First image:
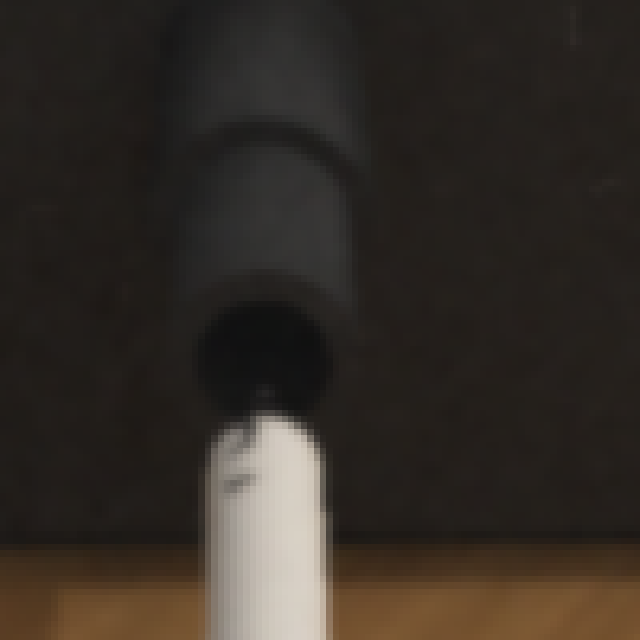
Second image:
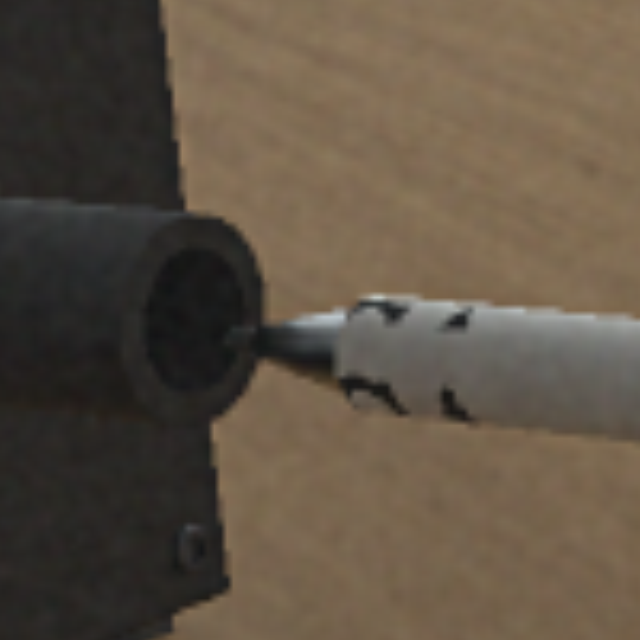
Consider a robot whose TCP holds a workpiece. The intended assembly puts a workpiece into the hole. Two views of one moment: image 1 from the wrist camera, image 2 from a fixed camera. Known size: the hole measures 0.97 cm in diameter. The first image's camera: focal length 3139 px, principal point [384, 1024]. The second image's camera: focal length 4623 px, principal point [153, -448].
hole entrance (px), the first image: [263, 364]
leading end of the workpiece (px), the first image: [263, 392]
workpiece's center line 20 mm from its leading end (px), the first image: [265, 516]
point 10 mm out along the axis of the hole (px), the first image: [264, 422]
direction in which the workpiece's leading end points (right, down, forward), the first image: [-0.04, -0.57, 0.82]
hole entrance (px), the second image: [194, 320]
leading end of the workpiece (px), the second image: [225, 338]
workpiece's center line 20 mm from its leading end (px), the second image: [458, 362]
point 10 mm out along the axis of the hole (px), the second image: [307, 331]
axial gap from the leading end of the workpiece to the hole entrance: 2.7 mm
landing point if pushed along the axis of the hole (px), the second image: [196, 335]
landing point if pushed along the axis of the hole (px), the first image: [263, 377]
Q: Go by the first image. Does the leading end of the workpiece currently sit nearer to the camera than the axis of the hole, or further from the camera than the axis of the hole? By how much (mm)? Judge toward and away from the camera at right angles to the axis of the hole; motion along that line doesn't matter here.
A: 1.0 mm further
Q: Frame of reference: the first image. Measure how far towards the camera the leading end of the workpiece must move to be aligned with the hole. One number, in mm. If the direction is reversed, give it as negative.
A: 1.0
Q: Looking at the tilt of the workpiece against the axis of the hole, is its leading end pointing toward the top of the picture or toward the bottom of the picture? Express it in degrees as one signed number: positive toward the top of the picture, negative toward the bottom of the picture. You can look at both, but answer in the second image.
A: 0
